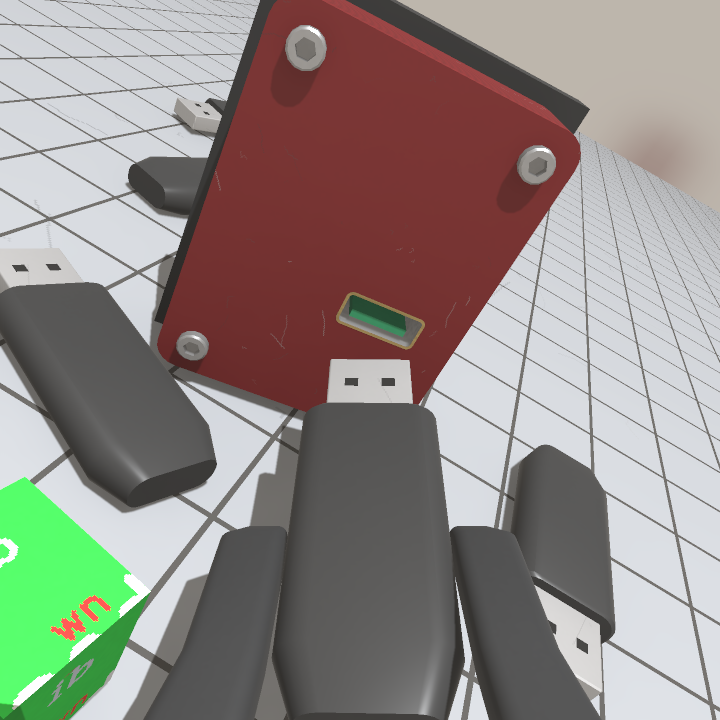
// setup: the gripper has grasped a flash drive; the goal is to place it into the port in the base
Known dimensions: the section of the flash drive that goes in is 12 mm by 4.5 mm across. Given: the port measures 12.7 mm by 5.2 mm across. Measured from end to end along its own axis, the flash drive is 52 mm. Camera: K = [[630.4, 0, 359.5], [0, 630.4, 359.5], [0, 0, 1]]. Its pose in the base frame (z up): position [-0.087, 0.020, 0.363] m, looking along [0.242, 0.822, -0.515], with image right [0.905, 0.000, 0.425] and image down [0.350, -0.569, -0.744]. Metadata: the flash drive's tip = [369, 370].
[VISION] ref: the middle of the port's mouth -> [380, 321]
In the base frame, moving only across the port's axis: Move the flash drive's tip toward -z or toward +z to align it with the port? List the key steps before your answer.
Move to the right ≈ 1.9 mm, along [0.89, 0.00, 0.46]
Move away from the viewer ≈ -4.2 mm, along [0.46, 0.00, -0.89]
z: 1.9 × 0.46 + -4.2 × -0.89 = 4.6 mm
=> +z

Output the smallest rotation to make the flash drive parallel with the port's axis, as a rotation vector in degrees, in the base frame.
[-2, 0, 0]

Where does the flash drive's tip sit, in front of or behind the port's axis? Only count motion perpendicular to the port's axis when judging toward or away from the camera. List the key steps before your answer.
Tip at [369, 370], port at [380, 321]
Gap along the axis ≈ 7.3 mm
Pushed straight in, it lands at [369, 344]
Its miss has a component of 22.2 px away from the viewer
Scale that way ≈ 5.26 px/mm
Offset = 22.2 / 5.26 = 4.2 mm
=> behind

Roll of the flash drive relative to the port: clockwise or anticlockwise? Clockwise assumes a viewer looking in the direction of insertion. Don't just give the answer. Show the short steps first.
Across its tip, its midline runs from [330, 369] to [409, 370]
Matched to the port, that would run from [334, 356] to [404, 383]
So it's rolled about 25° anticlockwise
=> anticlockwise

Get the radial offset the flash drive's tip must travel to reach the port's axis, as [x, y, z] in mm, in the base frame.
[-0.2, 0.0, 4.6]

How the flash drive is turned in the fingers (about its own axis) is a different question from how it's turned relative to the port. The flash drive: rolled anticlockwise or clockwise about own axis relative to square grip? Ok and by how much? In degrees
0°

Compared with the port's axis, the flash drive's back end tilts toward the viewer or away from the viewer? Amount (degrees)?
2° away

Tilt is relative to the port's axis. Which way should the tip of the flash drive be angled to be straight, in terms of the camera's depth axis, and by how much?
Away from the camera, 2°

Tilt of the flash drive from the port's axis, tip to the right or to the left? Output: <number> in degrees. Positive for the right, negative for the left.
1

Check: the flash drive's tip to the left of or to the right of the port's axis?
left

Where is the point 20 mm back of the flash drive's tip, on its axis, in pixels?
[369, 465]

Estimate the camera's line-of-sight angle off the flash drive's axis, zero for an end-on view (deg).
37

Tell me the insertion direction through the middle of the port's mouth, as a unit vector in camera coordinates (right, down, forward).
[0.00, -0.57, 0.82]

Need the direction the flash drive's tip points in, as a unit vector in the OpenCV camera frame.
[0.02, -0.59, 0.80]

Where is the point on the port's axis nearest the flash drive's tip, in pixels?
[381, 346]

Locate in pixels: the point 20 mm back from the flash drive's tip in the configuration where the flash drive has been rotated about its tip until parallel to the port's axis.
[371, 461]
